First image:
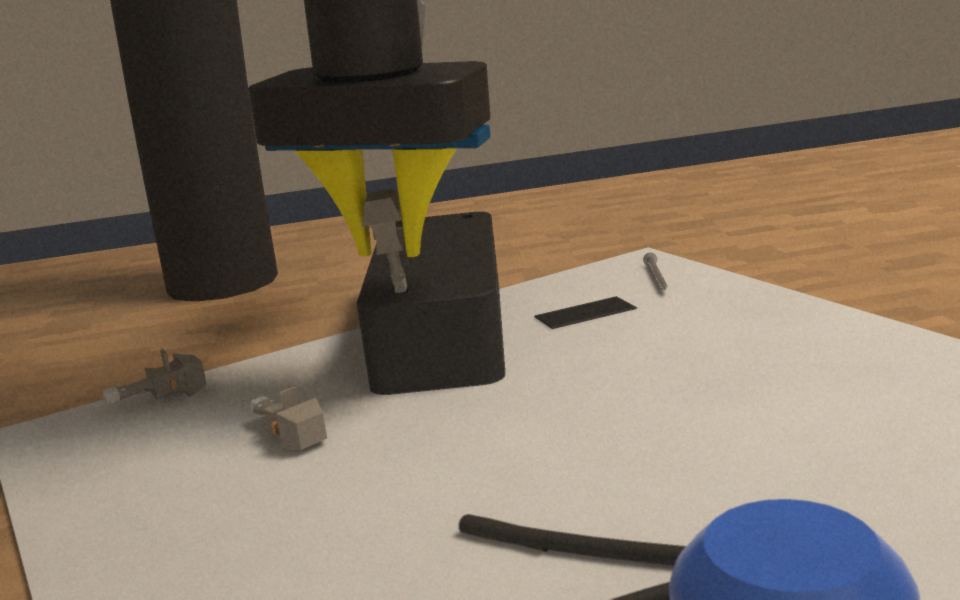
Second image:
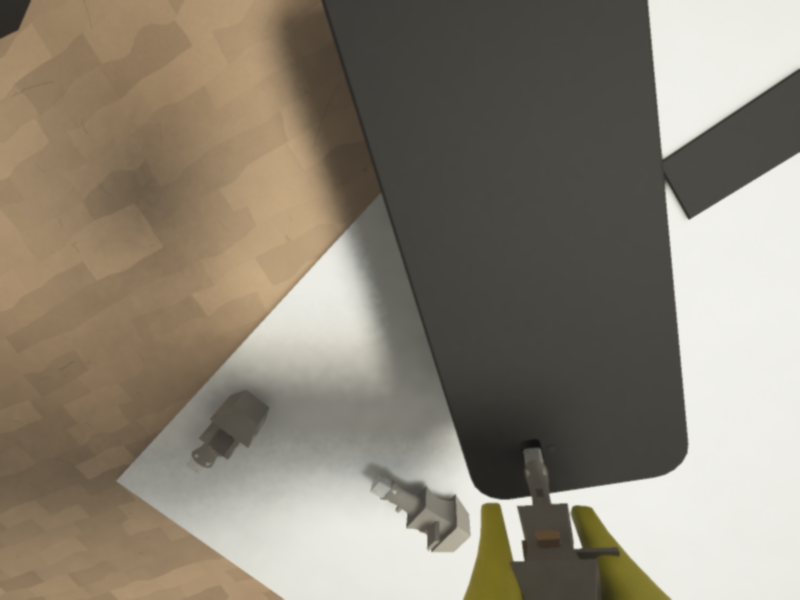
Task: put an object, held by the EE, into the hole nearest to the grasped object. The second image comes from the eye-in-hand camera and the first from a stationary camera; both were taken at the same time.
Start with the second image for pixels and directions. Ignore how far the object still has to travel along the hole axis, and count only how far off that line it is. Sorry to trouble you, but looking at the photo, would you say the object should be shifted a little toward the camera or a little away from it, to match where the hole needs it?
toward

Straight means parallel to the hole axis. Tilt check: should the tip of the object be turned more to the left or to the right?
left

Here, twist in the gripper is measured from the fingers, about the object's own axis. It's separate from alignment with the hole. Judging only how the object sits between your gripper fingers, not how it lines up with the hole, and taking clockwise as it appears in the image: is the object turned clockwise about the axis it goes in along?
No

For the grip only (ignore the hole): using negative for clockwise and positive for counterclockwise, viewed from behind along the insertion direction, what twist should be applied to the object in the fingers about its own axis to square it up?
-15°

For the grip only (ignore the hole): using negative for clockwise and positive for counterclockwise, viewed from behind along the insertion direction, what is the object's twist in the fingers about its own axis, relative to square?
15°

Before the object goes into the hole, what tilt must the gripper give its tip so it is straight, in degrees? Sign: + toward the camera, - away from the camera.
-5°

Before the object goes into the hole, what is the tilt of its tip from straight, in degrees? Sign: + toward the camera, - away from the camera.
+5°

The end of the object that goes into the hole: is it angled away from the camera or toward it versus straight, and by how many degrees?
Toward the camera, 5°
